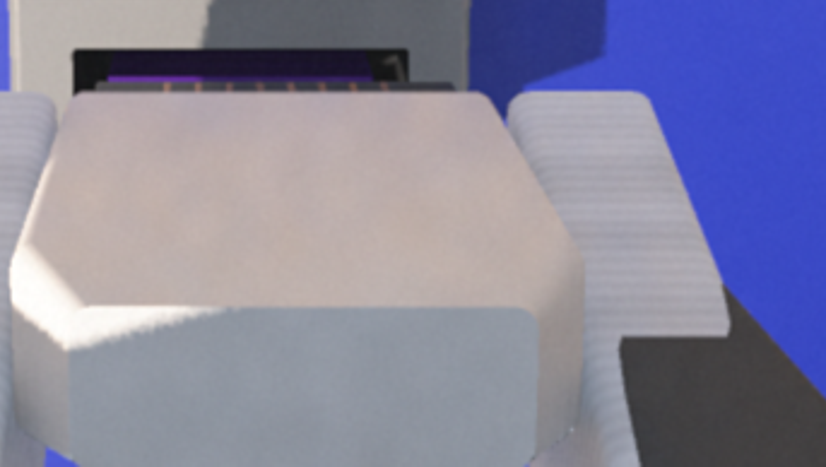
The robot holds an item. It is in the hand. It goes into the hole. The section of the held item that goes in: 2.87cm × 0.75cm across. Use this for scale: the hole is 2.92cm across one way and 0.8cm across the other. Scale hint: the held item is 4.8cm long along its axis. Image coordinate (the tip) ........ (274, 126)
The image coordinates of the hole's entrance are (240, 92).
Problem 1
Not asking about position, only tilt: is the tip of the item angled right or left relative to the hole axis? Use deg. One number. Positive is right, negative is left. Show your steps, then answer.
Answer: Tip at (274, 126)
30 mm back along its center line: (289, 263)
If it were straight, that would be at (289, 286)
The difference has a component of 1.5 px right
At about 15.97 px/mm, that's 1.5 / 15.97 = 0.1 mm
Its rear end leans asin(0.1 / 30) = 0° that way
Answer: 0
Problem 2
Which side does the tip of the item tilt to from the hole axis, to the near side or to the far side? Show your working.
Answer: If it were straight, the item would be seen about 19° from end-on
It's seen about 17° from end-on
Its rear end leans 19 - 17 = 2° to the near side, so its tip points to the far side
Answer: Far side
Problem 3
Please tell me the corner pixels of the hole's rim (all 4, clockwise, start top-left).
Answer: (71, 47), (410, 47), (408, 136), (73, 136)
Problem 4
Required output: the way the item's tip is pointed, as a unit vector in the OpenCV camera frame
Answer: [0.00, -0.14, 0.99]
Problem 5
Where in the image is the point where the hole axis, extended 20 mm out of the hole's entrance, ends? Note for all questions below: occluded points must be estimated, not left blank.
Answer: (243, 175)
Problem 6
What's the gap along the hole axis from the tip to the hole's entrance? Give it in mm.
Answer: 10.0 mm
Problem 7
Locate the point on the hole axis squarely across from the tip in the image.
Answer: (241, 131)
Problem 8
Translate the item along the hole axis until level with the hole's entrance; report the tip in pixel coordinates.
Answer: (271, 87)
